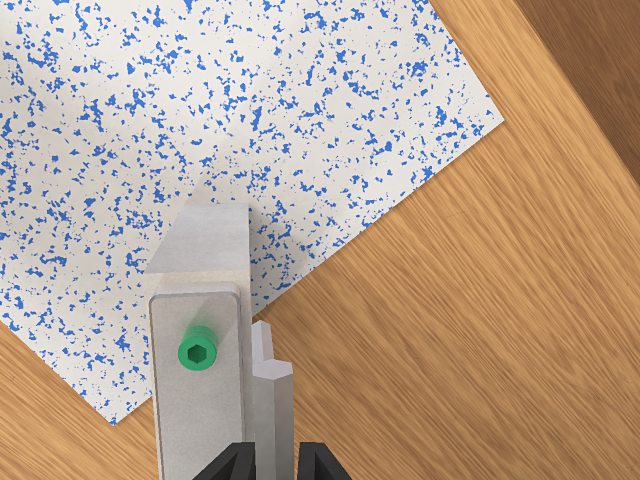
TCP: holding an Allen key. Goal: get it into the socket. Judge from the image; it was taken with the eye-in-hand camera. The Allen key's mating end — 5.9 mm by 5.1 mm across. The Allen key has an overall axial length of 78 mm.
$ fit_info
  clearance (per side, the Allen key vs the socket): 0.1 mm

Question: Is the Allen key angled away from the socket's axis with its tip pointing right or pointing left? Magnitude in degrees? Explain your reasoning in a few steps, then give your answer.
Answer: Tip at (260, 329)
50 mm back along its center line: (268, 436)
If it were straight, that would be at (267, 436)
The difference has a component of 1.2 px right
At about 5.45 px/mm, that's 1.2 / 5.45 = 0.2 mm
Its tail end leans asin(0.2 / 50) = 0° that way
Answer: 0°

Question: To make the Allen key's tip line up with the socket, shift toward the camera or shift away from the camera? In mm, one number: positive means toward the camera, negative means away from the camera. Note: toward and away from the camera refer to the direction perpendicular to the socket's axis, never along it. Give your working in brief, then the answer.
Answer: Tip at (260, 329), socket at (197, 354)
Gap along the axis ≈ 11.8 mm
Pushed straight in, it lands at (259, 313)
Its miss has a component of 44.0 px toward the camera
Scale that way ≈ 3.21 px/mm
Offset = 44.0 / 3.21 = 13.7 mm
Answer: -13.7

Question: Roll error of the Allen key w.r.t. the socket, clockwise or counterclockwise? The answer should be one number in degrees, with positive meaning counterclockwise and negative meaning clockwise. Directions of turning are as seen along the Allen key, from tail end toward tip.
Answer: 0
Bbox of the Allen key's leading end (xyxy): [251, 319, 270, 338]
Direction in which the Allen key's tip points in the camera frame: [-0.13, -0.24, 0.96]
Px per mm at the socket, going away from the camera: 3.2
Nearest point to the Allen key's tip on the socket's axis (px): (193, 373)
